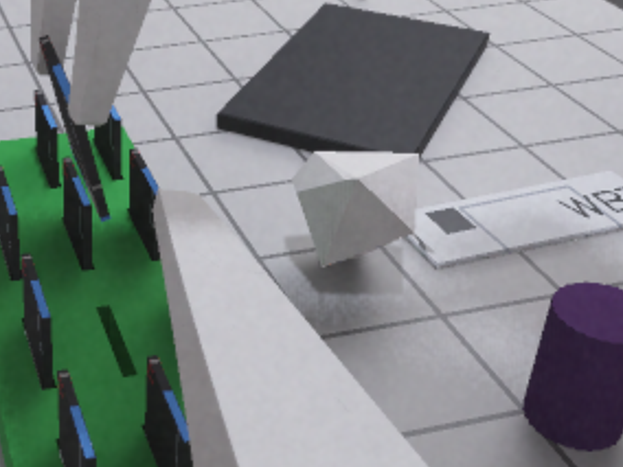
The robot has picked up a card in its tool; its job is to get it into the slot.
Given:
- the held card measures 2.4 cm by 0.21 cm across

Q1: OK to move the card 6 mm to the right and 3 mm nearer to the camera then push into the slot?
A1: Not yet. Tilt the card's tail end 11° to the right and 13° further from the camera, pivoting on its bottom. Then make that move, and slide it straight in.
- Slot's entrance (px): (115, 339)
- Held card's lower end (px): (90, 183)
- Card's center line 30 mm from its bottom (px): (60, 77)
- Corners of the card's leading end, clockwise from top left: (71, 150), (80, 147), (111, 219), (101, 223)
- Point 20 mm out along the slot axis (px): (116, 269)
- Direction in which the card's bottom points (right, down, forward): [0.23, 0.70, 0.67]
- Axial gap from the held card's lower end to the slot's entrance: 41 mm
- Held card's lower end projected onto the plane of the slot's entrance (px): (91, 331)
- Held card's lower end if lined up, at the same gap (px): (117, 191)
